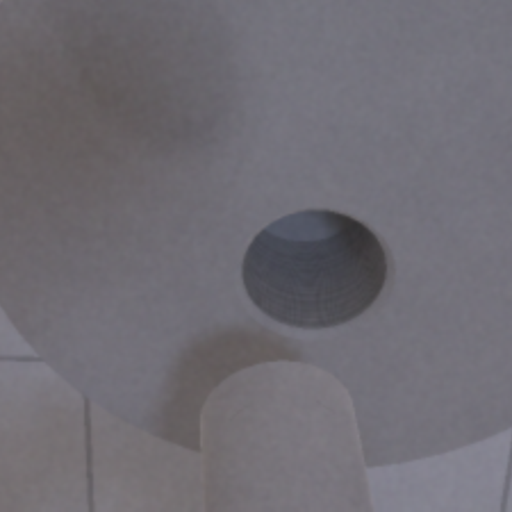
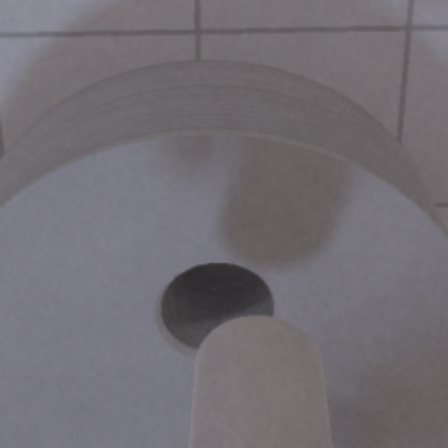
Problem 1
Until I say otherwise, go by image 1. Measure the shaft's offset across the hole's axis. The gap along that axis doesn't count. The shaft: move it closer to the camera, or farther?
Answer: Closer
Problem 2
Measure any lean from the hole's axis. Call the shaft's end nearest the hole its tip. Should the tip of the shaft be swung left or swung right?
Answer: It should be swung right.
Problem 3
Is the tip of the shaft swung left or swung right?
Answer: It's swung left.
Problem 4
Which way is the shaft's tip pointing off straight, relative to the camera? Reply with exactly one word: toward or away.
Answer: toward
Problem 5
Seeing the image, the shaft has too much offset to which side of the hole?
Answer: The left
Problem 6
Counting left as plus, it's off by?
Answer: 6.3 mm
